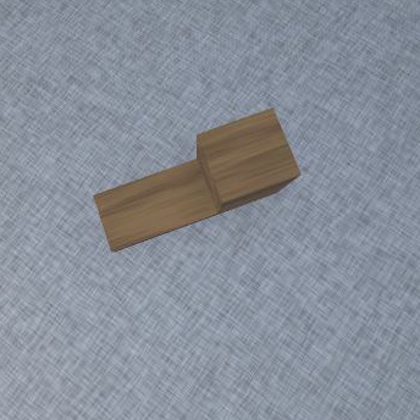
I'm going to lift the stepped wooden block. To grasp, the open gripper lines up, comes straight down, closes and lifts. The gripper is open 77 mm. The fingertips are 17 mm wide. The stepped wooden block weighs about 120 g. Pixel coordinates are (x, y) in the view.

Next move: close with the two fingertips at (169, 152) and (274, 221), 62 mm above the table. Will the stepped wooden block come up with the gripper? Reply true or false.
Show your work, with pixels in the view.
Way in: clear.
The fingers overlap it by 5 mm from their tips.
They meet a corner or a slope.
That's too steep for friction to hold.
Answer: false
